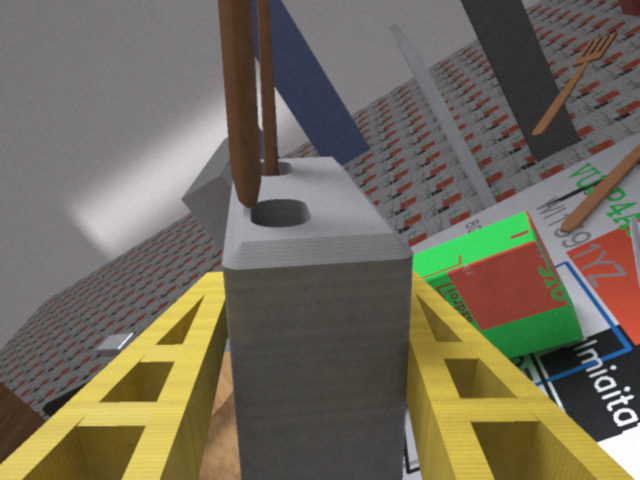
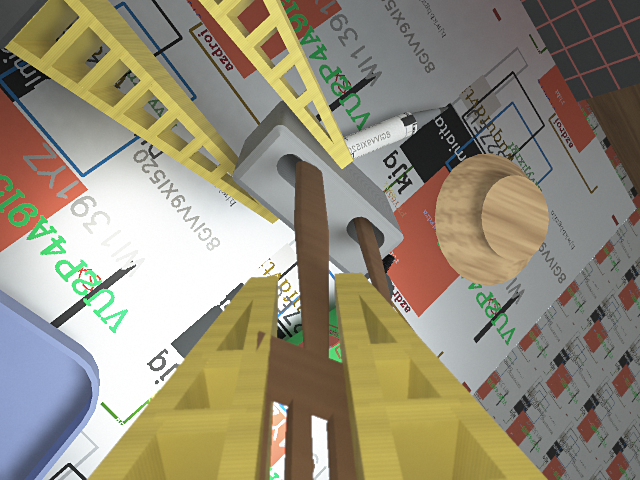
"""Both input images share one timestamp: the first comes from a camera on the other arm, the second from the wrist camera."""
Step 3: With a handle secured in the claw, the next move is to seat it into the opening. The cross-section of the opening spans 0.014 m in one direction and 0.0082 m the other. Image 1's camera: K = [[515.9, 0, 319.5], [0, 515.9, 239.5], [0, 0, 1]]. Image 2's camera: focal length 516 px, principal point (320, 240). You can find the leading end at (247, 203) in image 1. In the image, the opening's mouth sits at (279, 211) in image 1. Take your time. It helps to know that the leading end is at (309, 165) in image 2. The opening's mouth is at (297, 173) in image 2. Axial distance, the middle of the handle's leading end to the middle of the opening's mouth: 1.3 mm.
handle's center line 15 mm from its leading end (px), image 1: (240, 92)
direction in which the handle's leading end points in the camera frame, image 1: [0.01, 0.94, 0.34]
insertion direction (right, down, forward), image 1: [0.02, 0.94, 0.34]
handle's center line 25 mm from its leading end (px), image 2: (310, 195)
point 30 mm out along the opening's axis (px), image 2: (297, 211)
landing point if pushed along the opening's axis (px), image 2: (308, 164)
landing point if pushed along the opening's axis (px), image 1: (248, 212)
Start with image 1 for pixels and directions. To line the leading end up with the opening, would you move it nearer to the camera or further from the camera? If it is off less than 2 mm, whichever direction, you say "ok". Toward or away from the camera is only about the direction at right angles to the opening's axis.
ok
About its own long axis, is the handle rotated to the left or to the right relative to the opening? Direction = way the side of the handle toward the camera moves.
right
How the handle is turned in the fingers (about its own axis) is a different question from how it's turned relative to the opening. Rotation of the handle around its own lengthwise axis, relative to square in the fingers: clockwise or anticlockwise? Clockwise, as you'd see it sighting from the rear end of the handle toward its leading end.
clockwise
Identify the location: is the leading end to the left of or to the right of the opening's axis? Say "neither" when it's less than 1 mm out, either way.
left
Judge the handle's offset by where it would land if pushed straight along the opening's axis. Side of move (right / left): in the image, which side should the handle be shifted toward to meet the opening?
Right
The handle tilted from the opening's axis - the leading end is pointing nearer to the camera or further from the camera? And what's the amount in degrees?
0°
